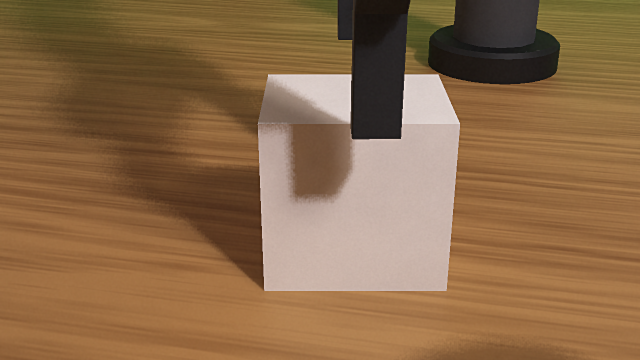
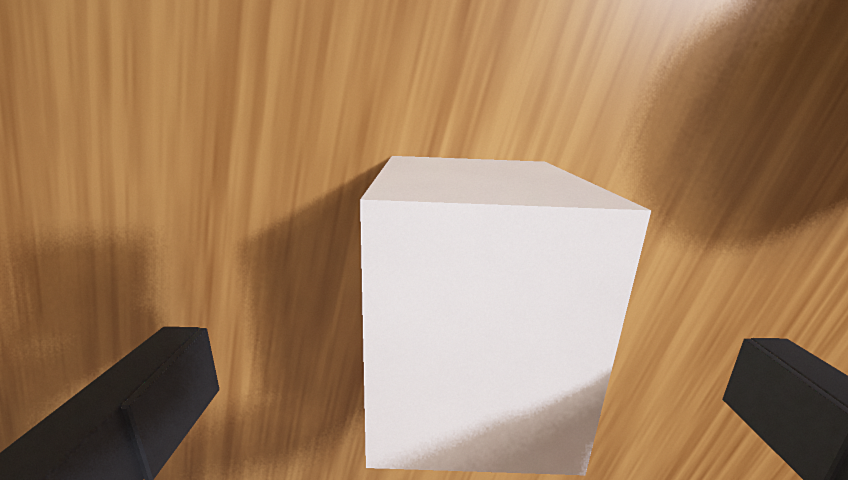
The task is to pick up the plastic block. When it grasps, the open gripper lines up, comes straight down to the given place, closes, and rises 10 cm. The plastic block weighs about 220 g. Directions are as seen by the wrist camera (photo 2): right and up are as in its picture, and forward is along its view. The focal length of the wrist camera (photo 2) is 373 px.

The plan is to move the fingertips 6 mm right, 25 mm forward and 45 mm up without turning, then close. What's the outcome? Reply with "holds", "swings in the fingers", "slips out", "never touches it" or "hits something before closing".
holds

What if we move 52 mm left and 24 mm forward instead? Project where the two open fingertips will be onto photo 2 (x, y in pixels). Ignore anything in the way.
[67, 330] and [459, 337]

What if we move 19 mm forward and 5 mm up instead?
[257, 313] and [667, 321]

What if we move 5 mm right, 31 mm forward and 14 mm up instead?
[293, 273] and [659, 280]

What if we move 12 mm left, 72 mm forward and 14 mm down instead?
[286, 336] and [549, 341]
